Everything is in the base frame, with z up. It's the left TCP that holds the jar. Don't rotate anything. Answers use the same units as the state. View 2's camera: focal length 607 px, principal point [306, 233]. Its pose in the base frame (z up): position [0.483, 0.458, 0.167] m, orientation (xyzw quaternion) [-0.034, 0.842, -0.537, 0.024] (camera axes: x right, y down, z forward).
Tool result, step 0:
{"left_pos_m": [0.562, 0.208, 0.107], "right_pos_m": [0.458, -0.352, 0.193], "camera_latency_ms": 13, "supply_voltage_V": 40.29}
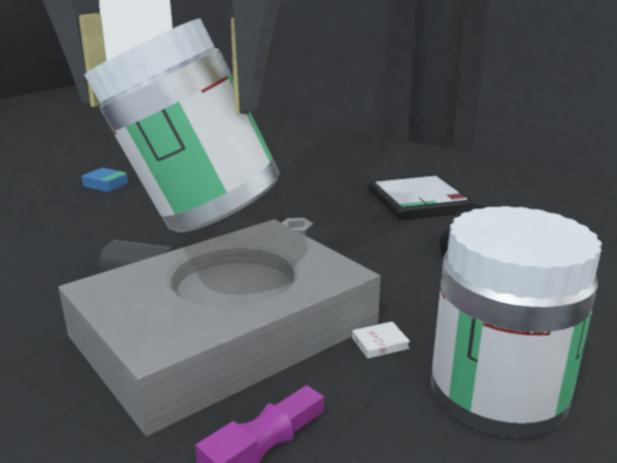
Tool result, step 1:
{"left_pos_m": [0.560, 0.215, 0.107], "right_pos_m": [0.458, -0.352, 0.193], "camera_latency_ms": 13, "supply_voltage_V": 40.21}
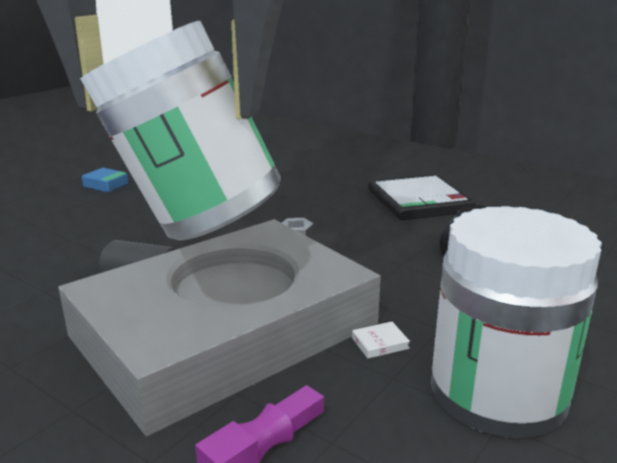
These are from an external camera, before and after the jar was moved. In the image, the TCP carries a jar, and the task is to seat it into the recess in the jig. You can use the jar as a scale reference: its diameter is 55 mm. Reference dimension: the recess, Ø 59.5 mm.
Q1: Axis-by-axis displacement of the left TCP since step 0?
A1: [-0.002, 0.007, 0.000]
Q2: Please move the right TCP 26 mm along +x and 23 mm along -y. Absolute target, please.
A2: [0.484, -0.375, 0.193]
